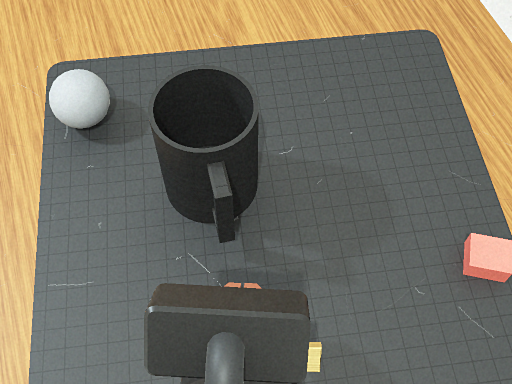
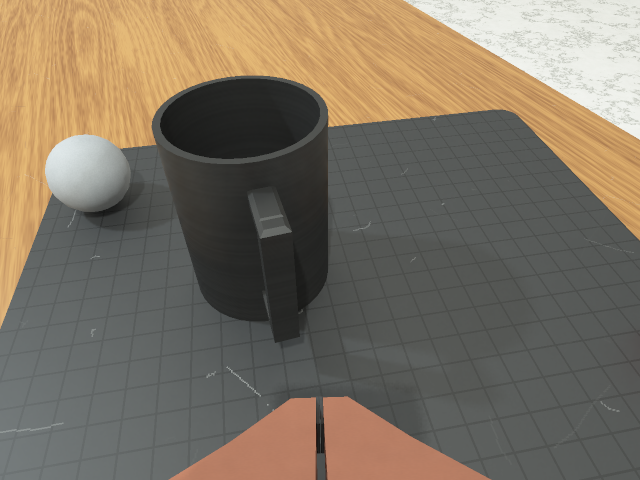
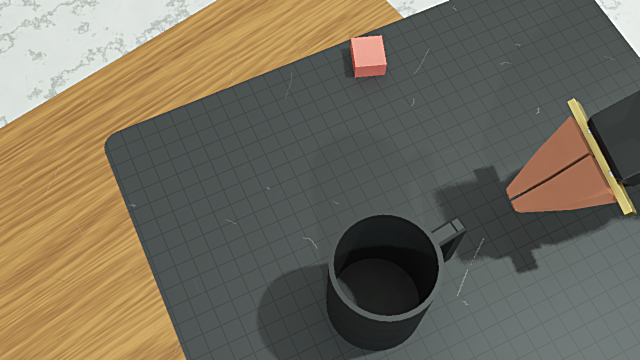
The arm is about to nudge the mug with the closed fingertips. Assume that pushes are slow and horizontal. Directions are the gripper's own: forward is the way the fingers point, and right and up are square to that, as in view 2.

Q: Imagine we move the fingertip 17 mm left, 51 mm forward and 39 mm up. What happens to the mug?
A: It slides along with almost no turn.

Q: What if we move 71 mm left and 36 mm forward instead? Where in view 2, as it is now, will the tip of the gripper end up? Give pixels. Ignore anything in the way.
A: (143, 372)

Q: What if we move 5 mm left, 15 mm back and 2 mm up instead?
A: (303, 427)

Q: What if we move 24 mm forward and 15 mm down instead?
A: (319, 417)

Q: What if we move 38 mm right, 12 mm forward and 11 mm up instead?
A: (426, 359)

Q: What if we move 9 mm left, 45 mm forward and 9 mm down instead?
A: (298, 380)

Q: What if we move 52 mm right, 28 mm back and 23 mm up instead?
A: (515, 372)
